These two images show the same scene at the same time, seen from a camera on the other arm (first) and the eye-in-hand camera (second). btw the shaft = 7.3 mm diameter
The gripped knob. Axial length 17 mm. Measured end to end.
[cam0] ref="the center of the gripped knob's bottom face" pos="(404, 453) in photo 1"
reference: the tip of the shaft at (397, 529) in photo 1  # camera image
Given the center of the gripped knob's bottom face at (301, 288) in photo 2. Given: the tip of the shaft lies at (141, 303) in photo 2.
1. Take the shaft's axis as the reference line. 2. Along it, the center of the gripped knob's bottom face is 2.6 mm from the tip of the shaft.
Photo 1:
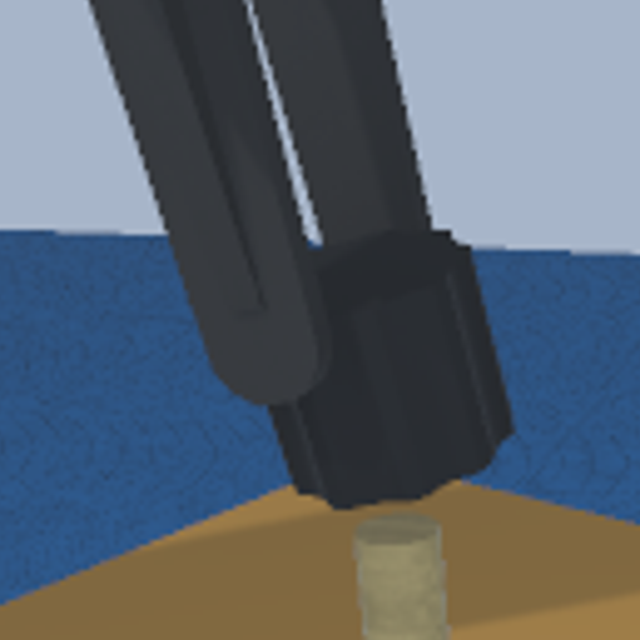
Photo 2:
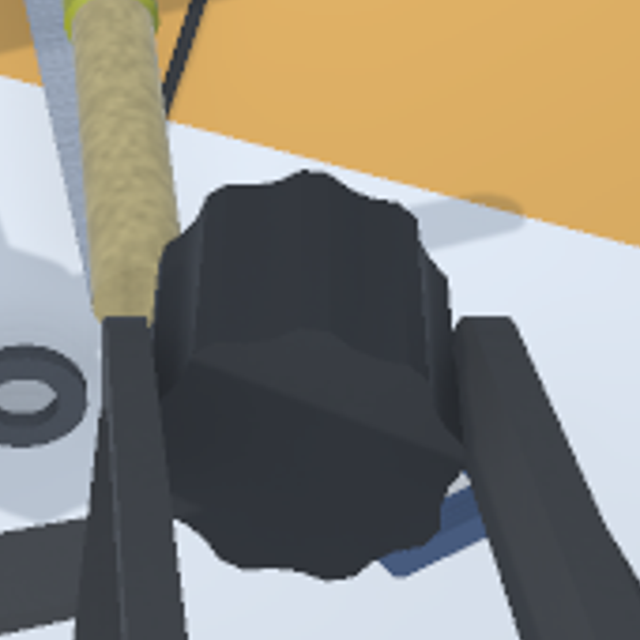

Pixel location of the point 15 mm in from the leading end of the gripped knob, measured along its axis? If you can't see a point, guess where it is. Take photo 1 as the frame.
(360, 300)
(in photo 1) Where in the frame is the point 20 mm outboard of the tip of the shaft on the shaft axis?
(377, 296)
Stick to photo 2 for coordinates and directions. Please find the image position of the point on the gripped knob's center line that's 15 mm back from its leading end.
(299, 432)
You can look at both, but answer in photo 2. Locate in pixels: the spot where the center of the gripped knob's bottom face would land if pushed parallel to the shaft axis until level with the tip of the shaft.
(296, 262)
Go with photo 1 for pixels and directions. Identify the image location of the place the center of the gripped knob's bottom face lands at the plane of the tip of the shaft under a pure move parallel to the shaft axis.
(406, 479)
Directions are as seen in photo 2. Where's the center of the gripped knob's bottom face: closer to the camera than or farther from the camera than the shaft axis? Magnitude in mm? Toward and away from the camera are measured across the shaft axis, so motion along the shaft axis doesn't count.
Closer, 2.0 mm
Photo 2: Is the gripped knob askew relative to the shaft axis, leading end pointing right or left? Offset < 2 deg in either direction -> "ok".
Right
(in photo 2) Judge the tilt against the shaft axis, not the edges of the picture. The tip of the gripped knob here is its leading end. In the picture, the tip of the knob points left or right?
right
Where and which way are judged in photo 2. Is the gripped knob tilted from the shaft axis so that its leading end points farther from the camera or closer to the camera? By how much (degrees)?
Farther, 8.7 deg
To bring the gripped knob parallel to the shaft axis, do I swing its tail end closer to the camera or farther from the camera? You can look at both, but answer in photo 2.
Farther
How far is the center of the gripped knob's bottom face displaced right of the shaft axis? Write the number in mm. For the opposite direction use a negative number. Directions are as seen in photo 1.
1.2
